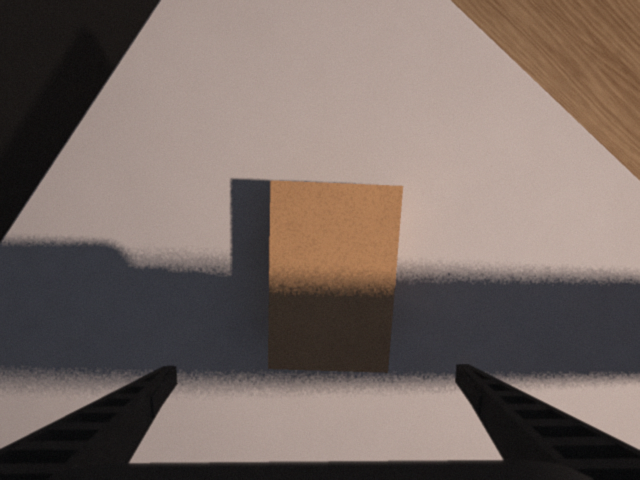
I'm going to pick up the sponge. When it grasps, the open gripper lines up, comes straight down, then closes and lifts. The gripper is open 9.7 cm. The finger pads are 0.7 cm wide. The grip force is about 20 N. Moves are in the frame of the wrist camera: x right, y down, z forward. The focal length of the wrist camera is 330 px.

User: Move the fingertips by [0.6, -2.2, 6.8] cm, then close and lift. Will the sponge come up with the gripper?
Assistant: No

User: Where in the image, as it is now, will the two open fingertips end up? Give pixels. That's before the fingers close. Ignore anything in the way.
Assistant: [240, 285] and [415, 284]

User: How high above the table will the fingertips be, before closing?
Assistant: 3.4 cm
